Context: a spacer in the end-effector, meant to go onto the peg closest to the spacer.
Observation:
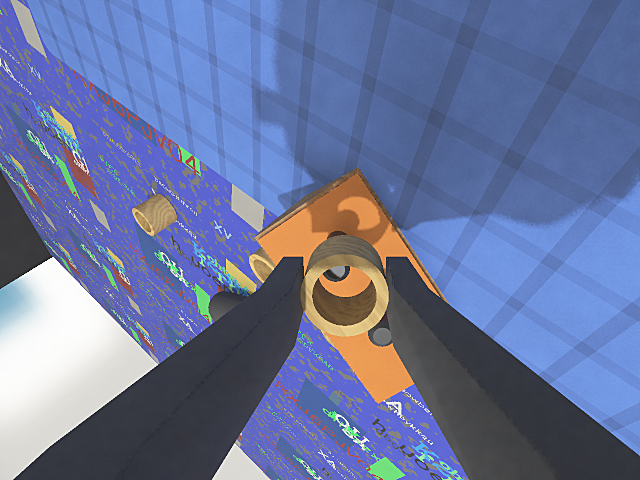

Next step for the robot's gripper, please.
Shift the spacer 3.2 mm left. Then slide it straight on.
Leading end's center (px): (345,271)
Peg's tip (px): (335,269)
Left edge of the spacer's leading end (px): (307,268)
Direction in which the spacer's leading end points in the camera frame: [0.07, -0.25, 0.97]
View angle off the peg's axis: 19°
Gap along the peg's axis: 1.5 mm
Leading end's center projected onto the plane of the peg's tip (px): (345,269)
